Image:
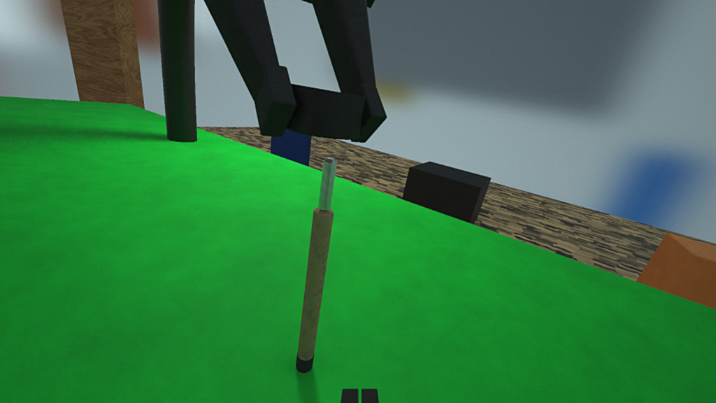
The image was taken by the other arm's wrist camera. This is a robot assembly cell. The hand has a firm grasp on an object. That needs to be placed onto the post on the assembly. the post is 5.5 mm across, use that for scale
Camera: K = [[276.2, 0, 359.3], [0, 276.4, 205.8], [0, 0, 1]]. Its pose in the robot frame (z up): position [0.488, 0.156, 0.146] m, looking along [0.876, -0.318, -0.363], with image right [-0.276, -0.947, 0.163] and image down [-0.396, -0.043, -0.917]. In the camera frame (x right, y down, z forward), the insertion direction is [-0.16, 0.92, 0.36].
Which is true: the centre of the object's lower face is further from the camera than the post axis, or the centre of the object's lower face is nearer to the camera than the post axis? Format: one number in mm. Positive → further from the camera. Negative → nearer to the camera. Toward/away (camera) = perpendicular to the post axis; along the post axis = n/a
2.4
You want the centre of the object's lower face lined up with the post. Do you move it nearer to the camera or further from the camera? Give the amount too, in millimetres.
2.4 mm nearer
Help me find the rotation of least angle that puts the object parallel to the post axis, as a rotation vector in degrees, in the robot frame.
[0, 0, 0]
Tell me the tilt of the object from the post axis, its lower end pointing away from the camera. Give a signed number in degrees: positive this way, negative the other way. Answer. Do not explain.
0
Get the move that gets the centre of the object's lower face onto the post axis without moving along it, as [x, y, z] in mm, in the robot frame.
[-3.3, -4.4, 0.0]
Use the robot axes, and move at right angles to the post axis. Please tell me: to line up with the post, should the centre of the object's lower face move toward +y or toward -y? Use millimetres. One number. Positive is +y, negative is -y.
-4.4
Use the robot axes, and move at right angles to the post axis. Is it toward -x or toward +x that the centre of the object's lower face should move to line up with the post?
-x
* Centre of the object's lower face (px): (321, 131)
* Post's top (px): (330, 158)
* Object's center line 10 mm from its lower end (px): (324, 105)
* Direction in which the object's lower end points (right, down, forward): [-0.16, 0.92, 0.36]
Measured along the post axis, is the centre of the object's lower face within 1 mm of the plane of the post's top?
No
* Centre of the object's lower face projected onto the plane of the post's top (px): (318, 155)
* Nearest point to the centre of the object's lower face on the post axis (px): (333, 134)
